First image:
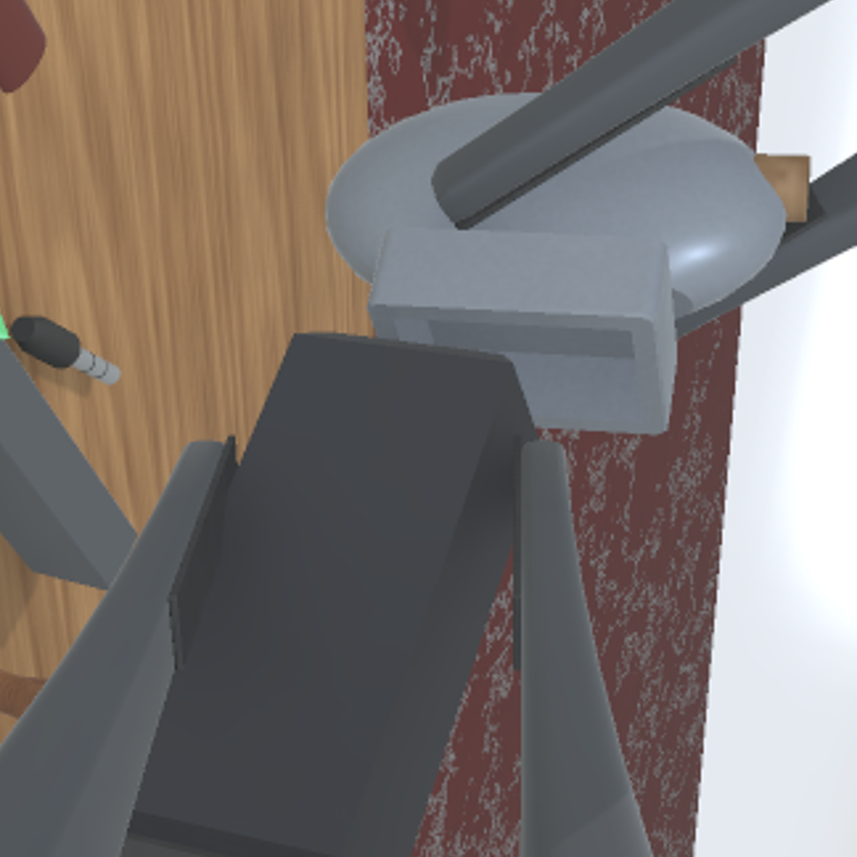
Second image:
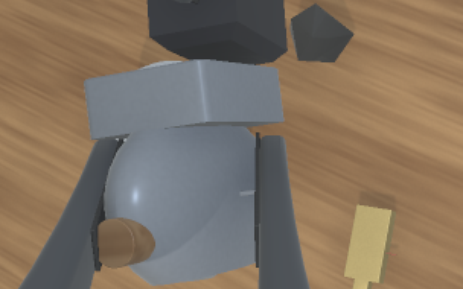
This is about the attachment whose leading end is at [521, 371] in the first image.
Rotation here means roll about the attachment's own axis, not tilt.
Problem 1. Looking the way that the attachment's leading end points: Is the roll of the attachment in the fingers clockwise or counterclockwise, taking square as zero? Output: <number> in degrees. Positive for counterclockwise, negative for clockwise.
24
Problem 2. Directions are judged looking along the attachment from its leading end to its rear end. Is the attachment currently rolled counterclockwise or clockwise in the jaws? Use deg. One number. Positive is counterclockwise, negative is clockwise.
-24
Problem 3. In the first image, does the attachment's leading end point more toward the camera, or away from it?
Toward
